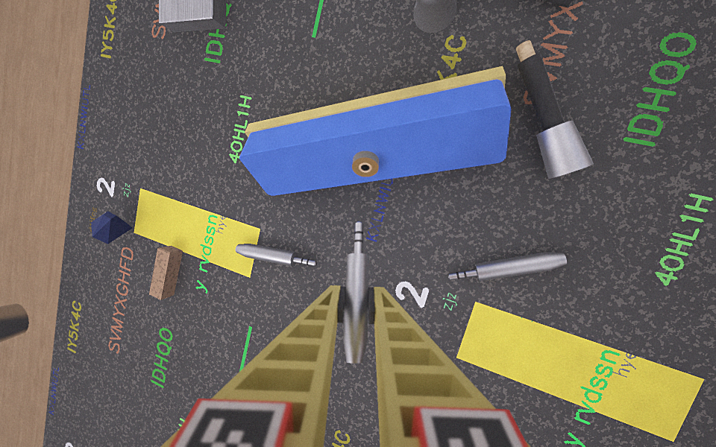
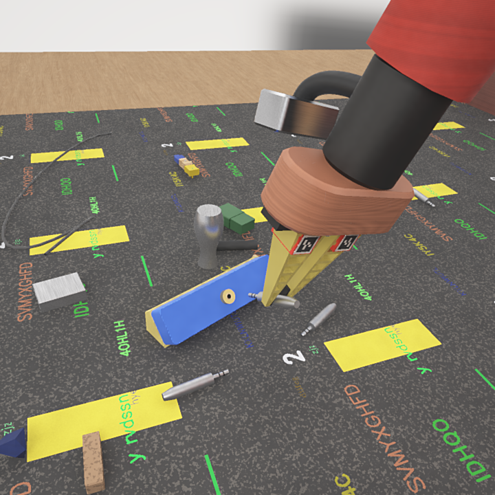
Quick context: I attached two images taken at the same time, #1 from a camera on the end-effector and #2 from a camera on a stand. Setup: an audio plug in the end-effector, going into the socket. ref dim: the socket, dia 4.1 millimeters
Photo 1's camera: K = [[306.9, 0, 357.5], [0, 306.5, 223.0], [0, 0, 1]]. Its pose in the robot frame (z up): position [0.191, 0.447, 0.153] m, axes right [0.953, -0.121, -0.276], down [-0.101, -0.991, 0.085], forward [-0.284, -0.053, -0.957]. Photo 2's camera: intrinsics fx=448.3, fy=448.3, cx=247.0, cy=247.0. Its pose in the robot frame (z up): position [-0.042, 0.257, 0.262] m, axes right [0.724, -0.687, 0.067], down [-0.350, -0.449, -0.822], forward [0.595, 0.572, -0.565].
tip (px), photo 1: [359, 222]
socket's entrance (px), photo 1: [365, 167]
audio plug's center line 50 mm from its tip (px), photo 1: [354, 357]
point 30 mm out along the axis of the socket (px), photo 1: [359, 220]
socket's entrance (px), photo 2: [229, 296]
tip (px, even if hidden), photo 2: [249, 294]
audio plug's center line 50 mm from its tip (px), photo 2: [295, 303]
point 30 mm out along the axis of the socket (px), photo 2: [249, 292]
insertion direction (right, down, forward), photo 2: [-0.57, 0.19, 0.80]
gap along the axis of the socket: 29.8 mm
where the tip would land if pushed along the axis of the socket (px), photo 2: [229, 298]
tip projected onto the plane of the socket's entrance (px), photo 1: [364, 170]
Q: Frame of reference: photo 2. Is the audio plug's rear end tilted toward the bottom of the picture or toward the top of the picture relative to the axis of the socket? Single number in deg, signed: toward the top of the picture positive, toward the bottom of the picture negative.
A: -14
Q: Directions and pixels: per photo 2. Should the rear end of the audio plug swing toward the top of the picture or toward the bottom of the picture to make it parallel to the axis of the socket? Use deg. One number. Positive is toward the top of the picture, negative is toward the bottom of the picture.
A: +14
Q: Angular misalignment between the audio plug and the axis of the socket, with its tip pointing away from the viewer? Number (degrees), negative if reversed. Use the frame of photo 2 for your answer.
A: -3
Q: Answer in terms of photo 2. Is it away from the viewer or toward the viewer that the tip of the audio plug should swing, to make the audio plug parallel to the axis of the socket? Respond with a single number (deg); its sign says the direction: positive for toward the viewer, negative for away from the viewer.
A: -3
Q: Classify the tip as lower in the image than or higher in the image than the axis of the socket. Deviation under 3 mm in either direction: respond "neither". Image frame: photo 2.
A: neither
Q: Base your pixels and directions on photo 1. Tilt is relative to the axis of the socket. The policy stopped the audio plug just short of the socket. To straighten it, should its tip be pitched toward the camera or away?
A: Its tip should be pitched away from the camera.
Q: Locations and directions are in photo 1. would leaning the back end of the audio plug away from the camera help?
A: no
